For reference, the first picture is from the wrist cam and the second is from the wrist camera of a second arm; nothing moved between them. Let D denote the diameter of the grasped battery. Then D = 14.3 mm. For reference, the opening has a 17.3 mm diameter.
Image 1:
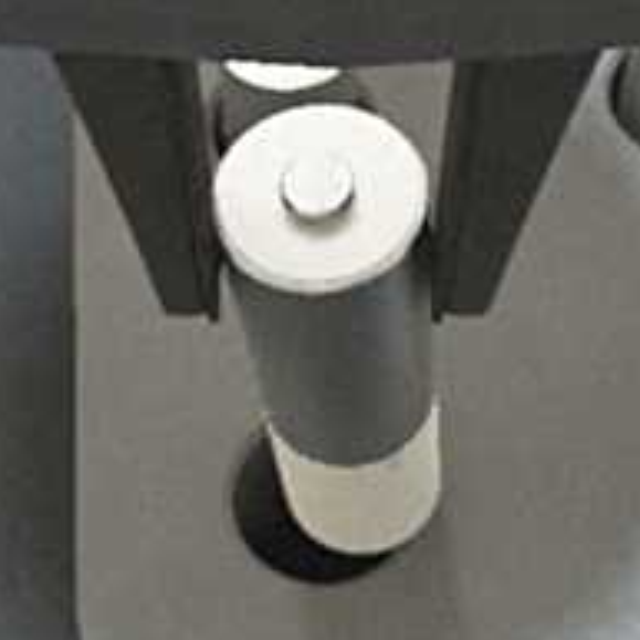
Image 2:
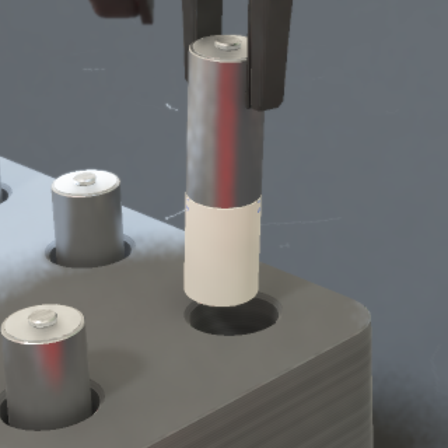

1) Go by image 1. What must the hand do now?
Swing the grasped battery's rear end 4.4° right, pivoting on its tip. Shift the grasped battery 3.7 mm left. Then slide it straight in.
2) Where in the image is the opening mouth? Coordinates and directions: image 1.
[322, 494]
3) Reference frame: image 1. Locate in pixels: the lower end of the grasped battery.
[362, 481]
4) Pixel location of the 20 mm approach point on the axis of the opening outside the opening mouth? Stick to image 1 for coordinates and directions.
[322, 402]
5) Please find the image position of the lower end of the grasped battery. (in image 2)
[221, 289]
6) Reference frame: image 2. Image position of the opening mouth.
[233, 312]
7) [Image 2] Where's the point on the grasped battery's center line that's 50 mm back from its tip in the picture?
[227, 46]
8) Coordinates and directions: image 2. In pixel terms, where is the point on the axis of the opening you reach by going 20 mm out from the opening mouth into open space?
[229, 215]
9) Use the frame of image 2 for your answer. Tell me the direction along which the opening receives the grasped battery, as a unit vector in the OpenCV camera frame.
[0.02, 0.96, 0.28]
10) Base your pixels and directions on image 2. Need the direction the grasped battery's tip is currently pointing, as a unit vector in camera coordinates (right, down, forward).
[-0.04, 0.95, 0.32]
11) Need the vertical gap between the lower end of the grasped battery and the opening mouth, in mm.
3.3 mm
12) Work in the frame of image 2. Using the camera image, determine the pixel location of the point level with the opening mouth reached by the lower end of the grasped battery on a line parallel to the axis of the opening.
[221, 305]
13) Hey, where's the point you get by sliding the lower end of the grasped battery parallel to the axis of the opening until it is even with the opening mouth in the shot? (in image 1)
[362, 494]
